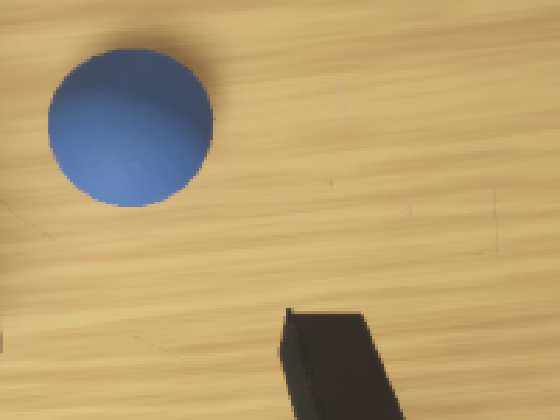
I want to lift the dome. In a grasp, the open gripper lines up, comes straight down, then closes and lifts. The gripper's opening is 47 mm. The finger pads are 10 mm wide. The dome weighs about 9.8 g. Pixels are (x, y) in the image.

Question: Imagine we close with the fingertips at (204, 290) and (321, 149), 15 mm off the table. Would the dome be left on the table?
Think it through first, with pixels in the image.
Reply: Way in: clear.
Between the pads: nothing. They close 18 mm to the side of it.
Answer: Yes.
